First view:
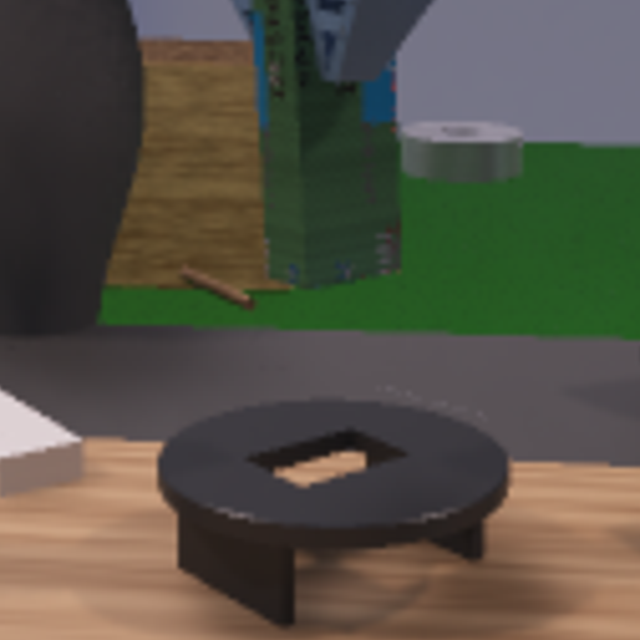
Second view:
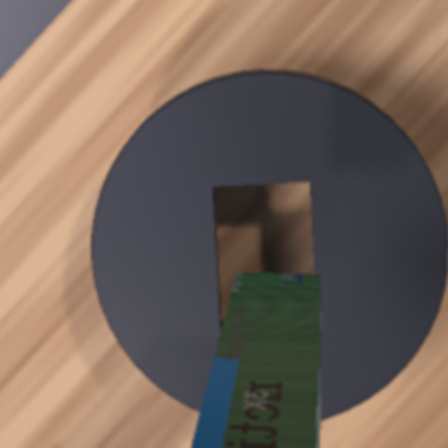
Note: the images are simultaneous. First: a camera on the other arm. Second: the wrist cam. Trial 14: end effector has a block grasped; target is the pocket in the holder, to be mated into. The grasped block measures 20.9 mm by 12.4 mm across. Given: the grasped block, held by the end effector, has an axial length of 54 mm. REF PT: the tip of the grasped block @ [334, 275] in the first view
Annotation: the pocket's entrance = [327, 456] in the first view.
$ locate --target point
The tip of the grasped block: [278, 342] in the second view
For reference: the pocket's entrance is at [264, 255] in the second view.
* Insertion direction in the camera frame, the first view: [-0.02, 0.94, 0.35]
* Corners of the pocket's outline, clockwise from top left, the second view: [212, 186], [309, 182], [317, 325], [220, 329]
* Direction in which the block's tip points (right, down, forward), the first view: [0.04, 0.94, 0.33]
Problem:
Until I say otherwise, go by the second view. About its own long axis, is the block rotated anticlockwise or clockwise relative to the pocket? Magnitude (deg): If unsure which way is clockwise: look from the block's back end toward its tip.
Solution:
Clockwise, 3°
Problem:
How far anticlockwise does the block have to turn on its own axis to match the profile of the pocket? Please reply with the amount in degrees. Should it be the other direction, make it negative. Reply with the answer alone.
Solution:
3
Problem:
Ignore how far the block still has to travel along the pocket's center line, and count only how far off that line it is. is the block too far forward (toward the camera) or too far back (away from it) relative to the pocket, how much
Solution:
too far back, 0.7 mm
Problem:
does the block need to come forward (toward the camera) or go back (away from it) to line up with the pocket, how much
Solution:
forward, 0.7 mm
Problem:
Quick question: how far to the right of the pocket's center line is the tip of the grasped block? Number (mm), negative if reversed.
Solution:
2.9
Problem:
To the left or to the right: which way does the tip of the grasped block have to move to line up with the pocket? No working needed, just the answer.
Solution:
Left
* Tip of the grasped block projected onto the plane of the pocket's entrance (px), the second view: [280, 260]
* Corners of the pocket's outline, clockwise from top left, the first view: [242, 457], [352, 428], [412, 454], [301, 486]
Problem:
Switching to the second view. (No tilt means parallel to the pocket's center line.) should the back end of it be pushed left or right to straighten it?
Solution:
right
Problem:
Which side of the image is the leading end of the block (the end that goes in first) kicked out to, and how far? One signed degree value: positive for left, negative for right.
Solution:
-3°
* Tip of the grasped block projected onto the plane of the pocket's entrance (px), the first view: [332, 461]
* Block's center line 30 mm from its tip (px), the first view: [327, 107]
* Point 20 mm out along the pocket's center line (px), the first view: [328, 354]
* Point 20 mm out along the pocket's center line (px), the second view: [262, 296]
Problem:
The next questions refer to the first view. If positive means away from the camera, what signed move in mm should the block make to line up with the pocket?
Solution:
+2.8 mm
